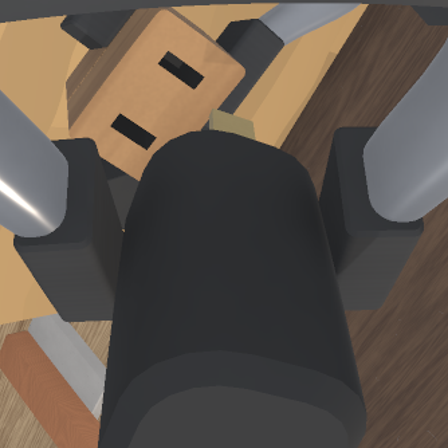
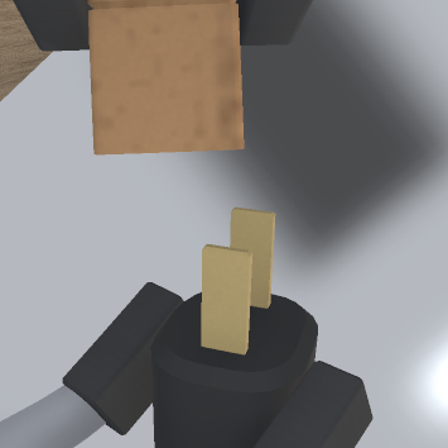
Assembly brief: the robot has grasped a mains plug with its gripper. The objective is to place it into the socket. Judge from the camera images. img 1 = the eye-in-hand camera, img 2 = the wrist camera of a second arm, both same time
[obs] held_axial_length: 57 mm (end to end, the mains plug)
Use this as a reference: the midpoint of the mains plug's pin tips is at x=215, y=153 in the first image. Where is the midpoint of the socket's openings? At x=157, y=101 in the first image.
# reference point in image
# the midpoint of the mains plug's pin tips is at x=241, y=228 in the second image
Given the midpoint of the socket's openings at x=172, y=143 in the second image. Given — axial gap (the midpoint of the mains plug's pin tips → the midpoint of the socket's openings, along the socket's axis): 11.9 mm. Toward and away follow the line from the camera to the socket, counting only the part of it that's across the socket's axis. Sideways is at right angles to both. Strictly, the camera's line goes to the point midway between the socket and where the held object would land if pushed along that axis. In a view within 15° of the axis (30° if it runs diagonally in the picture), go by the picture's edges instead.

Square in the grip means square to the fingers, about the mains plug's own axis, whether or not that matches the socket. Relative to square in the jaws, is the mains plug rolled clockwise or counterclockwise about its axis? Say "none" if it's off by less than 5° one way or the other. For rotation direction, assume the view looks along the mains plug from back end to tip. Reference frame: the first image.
clockwise

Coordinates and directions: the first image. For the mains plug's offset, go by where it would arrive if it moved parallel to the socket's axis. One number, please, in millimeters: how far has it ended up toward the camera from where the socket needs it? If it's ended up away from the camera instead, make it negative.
-8 mm

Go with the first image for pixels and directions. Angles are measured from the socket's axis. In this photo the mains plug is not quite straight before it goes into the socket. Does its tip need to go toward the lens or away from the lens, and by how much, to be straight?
Away from the lens, 3°

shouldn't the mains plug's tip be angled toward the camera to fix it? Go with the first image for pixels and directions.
no

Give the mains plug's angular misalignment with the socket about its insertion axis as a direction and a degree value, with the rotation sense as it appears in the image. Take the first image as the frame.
anticlockwise 20 deg

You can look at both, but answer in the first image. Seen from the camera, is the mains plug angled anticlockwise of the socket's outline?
Yes

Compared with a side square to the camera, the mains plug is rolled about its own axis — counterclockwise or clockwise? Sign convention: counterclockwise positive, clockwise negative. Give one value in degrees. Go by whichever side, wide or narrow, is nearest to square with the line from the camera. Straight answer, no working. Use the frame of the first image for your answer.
-23

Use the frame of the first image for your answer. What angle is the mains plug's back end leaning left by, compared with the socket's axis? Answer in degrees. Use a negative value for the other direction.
14

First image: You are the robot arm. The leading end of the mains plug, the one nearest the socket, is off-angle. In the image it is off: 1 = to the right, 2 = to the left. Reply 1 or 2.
1
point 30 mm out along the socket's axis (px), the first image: x=189, y=165
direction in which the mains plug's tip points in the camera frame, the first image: [-0.03, -0.70, 0.71]
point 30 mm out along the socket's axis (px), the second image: x=181, y=353
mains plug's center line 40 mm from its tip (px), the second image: x=231, y=444
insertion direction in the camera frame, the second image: [-0.04, -1.00, -0.02]
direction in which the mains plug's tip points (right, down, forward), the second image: [0.00, -0.97, -0.26]
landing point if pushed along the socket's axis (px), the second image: x=238, y=141
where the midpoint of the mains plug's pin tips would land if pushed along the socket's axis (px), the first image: x=200, y=129

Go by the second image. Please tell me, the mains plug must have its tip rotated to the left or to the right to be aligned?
To the left.

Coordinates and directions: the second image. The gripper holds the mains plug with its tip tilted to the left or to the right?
The tip is tilted to the right.
